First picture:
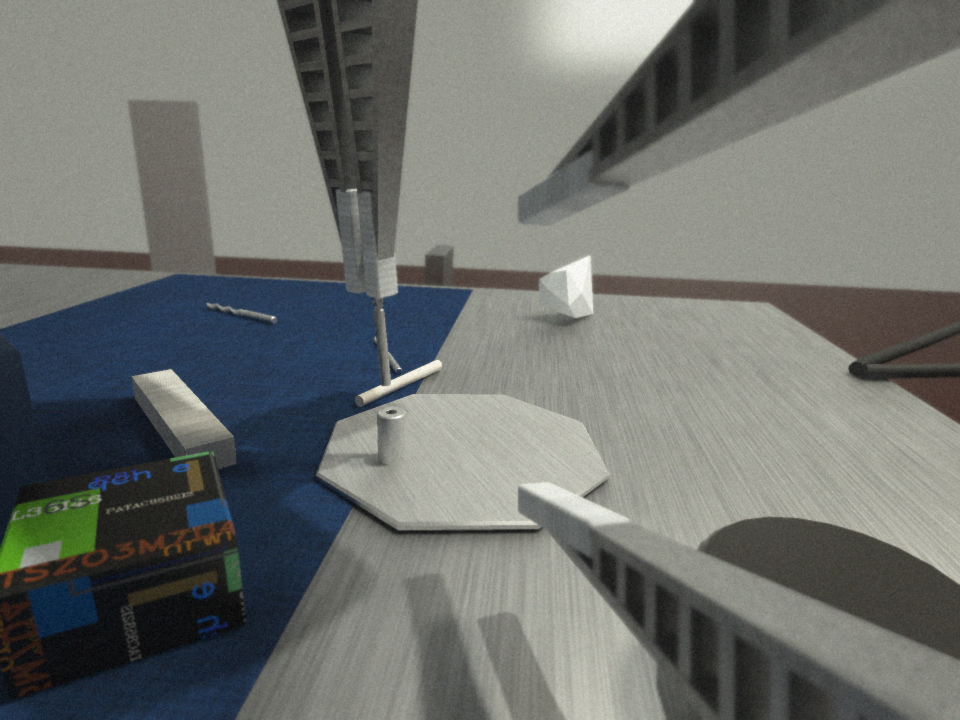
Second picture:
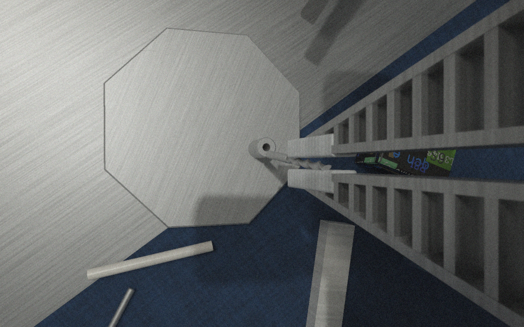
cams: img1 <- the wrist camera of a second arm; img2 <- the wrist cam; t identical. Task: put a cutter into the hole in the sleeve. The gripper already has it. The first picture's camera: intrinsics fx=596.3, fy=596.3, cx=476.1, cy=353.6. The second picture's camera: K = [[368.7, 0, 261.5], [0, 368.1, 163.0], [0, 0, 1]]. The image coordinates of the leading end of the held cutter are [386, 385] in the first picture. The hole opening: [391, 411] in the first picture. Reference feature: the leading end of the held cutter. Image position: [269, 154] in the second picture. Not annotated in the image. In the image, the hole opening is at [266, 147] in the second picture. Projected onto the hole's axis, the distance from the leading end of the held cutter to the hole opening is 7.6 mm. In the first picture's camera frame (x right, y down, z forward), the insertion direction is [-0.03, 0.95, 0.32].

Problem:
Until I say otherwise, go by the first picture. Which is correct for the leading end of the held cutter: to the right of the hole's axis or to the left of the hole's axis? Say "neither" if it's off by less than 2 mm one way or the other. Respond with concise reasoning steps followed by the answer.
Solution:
Leading end at [386, 385], hole at [391, 411]
Gap along the axis ≈ 7.6 mm
Pushed straight in, it lands at [386, 407]
Its miss has a component of 4.6 px left
Scale that way ≈ 3.22 px/mm
Offset = 4.6 / 3.22 = 1.4 mm
Answer: neither

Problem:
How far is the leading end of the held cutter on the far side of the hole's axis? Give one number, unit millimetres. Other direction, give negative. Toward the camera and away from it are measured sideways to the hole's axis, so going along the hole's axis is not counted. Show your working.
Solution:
The first picture: leading end at [386, 385], hole at [391, 411]
The second picture: leading end at [269, 154], hole at [266, 147]
Let g be the gap along the axis, d the offset away from the first picture's camera, and s the offset to the right in the first picture
s ≈ -1.4 mm
In the first picture it looks 8.3 mm out along the axis: 0.91 g + 0.41 d = 8.3
In the second picture it looks 0.6 mm out along the axis: 0.28 g - 0.74 d - 0.61 s = 0.6
Solving: g = 7.7 mm, d = 3.2 mm
Answer: 3.2

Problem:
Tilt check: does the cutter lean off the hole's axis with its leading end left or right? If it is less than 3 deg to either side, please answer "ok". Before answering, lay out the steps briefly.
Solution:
Leading end at [386, 385]
20 mm back along its center line: [379, 322]
If it were straight, that would be at [385, 323]
The difference has a component of 5.1 px left
At about 3.34 px/mm, that's 5.1 / 3.34 = 1.5 mm
Its tail end leans asin(1.5 / 20) = 4° that way, so its leading end points right
Answer: right

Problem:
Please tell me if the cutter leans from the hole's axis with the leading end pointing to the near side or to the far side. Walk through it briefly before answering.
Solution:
If it were straight, the cutter would be seen about 69° from end-on
It's seen about 73° from end-on
Its tail end leans 73 - 69 = 4° to the far side, so its leading end points to the near side
Answer: near side
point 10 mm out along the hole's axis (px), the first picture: [390, 381]
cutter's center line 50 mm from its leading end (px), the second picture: [320, 166]
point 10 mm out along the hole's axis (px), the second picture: [273, 146]
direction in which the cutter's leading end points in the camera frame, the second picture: [-0.28, -0.09, 0.96]
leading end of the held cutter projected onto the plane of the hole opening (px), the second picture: [264, 154]

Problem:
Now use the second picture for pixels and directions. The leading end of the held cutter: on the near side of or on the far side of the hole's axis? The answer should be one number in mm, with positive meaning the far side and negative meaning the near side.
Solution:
-1.5

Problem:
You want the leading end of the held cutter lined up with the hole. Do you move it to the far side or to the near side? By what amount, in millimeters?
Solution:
far side, 1.5 mm
